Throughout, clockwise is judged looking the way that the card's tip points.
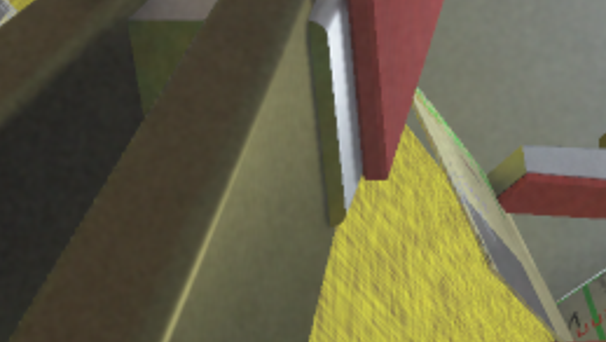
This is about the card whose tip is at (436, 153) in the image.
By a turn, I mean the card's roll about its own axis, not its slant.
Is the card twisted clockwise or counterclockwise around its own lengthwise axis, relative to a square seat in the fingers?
Clockwise
